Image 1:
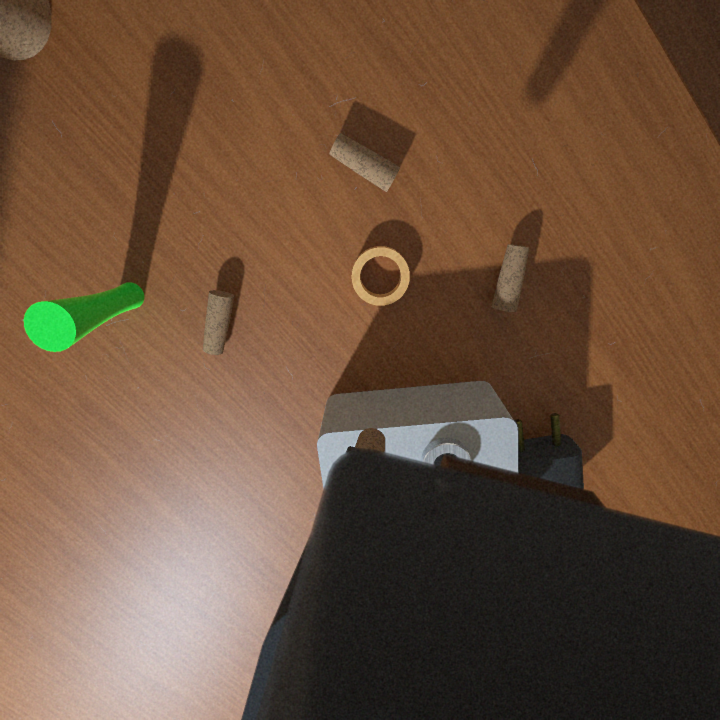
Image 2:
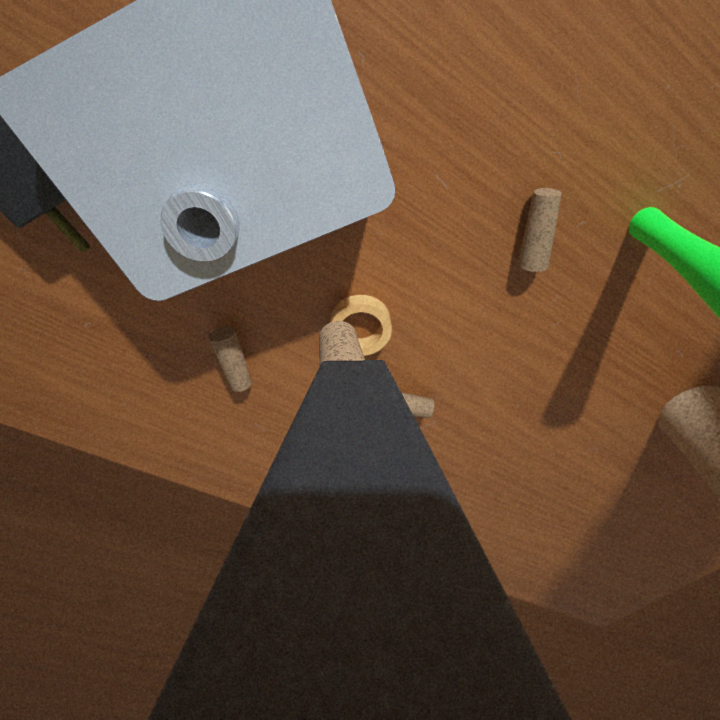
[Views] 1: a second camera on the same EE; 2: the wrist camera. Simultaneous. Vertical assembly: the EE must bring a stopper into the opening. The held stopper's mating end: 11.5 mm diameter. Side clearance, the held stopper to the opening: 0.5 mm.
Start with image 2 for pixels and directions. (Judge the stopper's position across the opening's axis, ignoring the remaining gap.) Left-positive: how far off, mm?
-44.2 mm
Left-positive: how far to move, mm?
44.2 mm
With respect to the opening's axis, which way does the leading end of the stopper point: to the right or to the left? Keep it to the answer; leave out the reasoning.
left
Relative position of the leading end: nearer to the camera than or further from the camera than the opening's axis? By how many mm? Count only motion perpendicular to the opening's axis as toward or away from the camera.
4.1 mm further
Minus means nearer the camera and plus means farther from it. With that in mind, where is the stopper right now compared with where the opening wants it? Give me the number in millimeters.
+4.1 mm
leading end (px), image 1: [371, 440]
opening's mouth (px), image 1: [447, 465]
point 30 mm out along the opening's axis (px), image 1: [459, 506]
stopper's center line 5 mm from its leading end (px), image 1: [370, 447]
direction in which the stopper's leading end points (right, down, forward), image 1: [0.12, -0.33, 0.94]
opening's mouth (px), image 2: [198, 228]
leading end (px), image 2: [337, 337]
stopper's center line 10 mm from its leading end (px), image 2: [341, 358]
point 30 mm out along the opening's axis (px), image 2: [170, 274]
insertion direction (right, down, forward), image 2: [-0.04, -0.60, 0.80]
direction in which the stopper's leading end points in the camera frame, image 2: [-0.13, -0.56, 0.82]
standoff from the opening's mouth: 31.7 mm
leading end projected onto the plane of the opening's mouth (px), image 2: [337, 281]
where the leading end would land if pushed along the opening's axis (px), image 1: [371, 405]
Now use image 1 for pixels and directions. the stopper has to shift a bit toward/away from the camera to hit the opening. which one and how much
away, 34.4 mm
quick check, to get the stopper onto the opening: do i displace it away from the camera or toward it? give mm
away from the camera, 34.4 mm
